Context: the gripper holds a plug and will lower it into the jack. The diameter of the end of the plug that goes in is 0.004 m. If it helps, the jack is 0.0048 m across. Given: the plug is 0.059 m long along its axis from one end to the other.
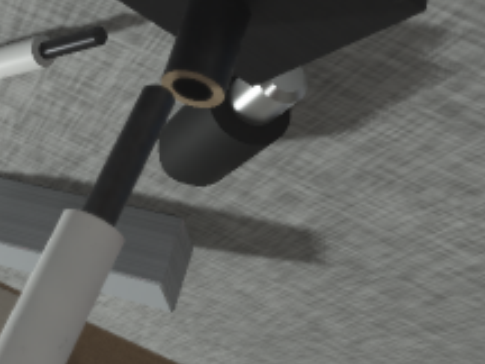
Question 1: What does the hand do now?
Swing the plug's back end 6° to the right and 3° toward the viewer, pivoting on its leading end. Shift the plug 3 mm to the right. Then slide it straight in.
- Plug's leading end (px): (161, 91)
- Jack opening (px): (192, 89)
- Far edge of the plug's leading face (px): (159, 96)
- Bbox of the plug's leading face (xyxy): [149, 84, 172, 98]
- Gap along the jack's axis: 2 mm
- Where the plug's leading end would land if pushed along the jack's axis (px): (165, 79)
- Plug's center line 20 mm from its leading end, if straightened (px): (105, 248)
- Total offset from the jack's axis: 3 mm
